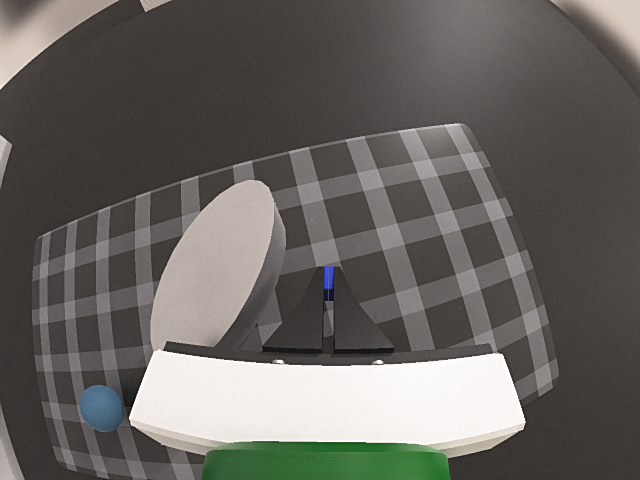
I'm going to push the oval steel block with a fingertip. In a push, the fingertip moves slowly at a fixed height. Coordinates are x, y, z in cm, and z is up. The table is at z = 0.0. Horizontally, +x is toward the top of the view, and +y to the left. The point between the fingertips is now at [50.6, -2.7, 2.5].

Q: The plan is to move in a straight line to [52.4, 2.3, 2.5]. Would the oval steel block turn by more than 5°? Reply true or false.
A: true

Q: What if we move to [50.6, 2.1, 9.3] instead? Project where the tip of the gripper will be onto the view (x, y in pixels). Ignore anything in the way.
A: [173, 225]

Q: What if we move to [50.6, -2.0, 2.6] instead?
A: [313, 271]
